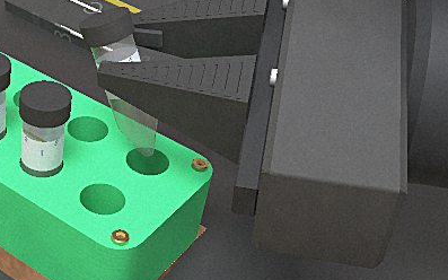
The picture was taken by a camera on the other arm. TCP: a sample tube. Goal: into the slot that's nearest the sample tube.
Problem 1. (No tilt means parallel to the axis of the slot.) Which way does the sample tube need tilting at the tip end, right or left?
Left
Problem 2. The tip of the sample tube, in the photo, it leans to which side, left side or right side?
right
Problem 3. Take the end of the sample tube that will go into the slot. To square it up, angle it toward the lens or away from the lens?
Away from the lens
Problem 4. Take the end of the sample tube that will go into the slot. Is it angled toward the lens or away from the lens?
Toward the lens
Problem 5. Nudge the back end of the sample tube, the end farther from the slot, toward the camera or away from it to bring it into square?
Toward the camera
